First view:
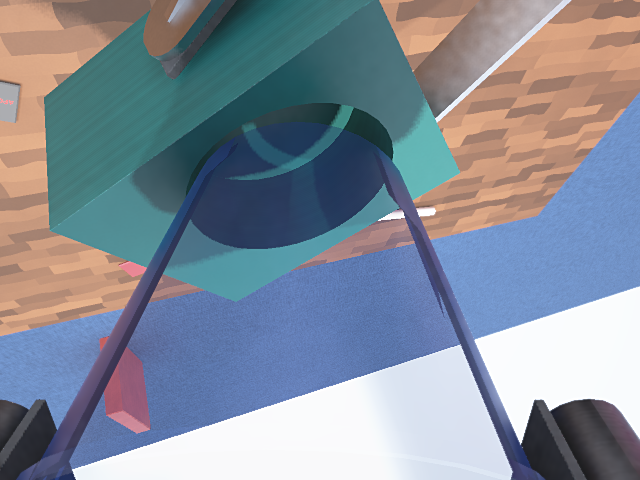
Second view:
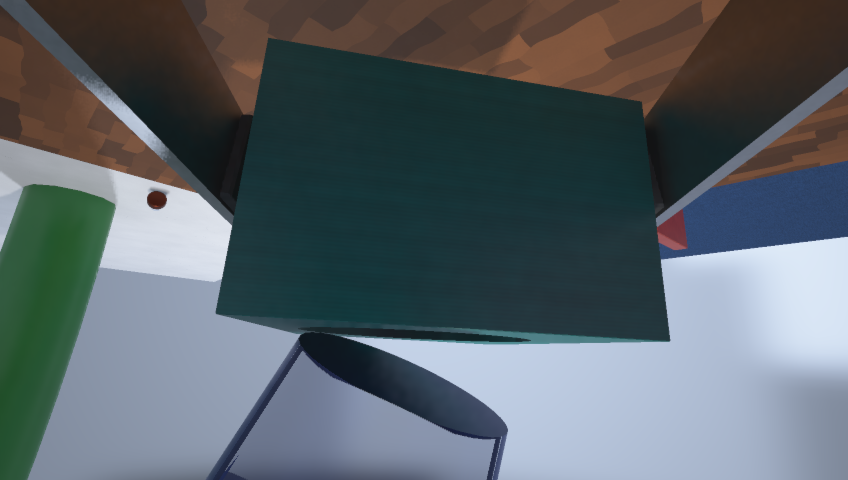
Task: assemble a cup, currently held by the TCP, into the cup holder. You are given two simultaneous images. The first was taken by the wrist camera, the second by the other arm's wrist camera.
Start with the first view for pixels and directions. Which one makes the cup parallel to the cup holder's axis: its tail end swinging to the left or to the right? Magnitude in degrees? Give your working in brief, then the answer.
Leading end at [301, 213]
50 mm back along its center line: [293, 417]
If it were straight, that would be at [379, 420]
The difference has a component of 75.2 px to the left
At about 5.61 px/mm, that's 75.2 / 5.61 = 13.4 mm
Its tail end leans asin(13.4 / 50) = 16° that way, so its leading end points to the right
=> right, 16°

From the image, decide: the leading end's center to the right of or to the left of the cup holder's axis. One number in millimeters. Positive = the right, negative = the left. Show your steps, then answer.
Leading end at [301, 213], cup holder at [294, 187]
Gap along the axis ≈ 9.5 mm
Pushed straight in, it lands at [290, 183]
Its miss has a component of 2.3 px to the left
Scale that way ≈ 3.97 px/mm
Offset = 2.3 / 3.97 = 0.6 mm
=> -0.6

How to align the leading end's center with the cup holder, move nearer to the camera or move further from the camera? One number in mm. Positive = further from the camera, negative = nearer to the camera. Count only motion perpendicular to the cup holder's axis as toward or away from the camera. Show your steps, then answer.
The first view: leading end at [301, 213], cup holder at [294, 187]
The second view: leading end at [403, 377], cup holder at [414, 335]
Let g be the gap along the axis, d the offset away from the first view's camera, and s the offset to the right in the first view
s ≈ -0.6 mm
In the first view it looks 6.4 mm out along the axis: 0.8 g + 0.6 d = 6.4
In the second view it looks -2.1 mm across the axis (right is positive): 0.89 d + 0.46 s = -2.1
Solving: g = 9.5 mm, d = -2.0 mm
=> 2.0

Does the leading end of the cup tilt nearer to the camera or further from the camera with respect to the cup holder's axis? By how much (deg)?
further, 15°
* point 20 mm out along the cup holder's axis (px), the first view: [318, 252]
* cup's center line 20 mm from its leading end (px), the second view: [367, 462]
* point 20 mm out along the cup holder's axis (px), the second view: [409, 426]
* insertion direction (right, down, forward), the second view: [0.05, -0.96, 0.27]
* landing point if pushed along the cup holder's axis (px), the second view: [405, 335]
